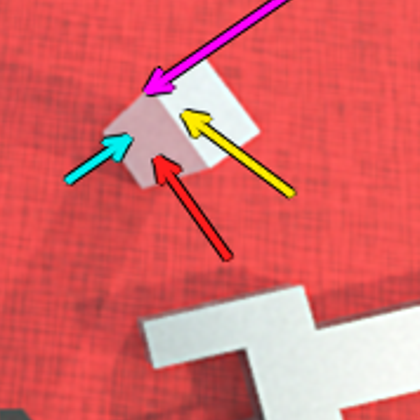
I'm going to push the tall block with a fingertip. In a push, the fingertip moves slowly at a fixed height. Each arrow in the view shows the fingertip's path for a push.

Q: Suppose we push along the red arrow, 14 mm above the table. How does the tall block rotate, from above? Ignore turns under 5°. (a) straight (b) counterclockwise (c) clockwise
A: a
